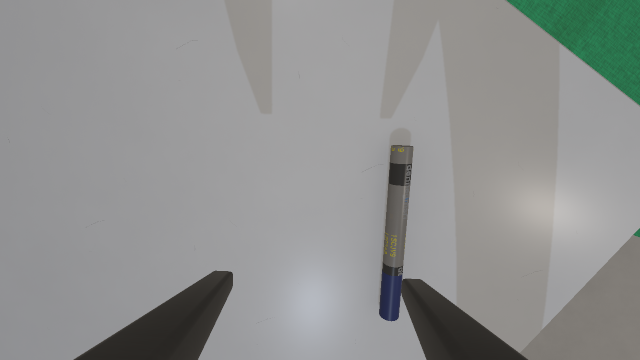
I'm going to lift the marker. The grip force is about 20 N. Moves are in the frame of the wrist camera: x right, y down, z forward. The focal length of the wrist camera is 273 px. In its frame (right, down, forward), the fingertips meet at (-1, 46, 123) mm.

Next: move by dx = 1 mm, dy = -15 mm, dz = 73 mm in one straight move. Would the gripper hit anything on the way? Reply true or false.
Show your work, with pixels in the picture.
Path of the gripper's tip: (317, 282) to (319, 223)
Height above the table: 98 mm to 24 mm
Nothing is in the way.
Answer: false

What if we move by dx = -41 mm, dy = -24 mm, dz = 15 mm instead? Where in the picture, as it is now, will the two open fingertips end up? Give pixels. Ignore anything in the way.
(162, 221) and (312, 227)

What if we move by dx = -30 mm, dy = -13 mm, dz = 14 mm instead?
(181, 243) and (332, 249)

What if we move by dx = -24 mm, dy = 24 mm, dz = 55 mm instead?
(223, 285) and (340, 290)
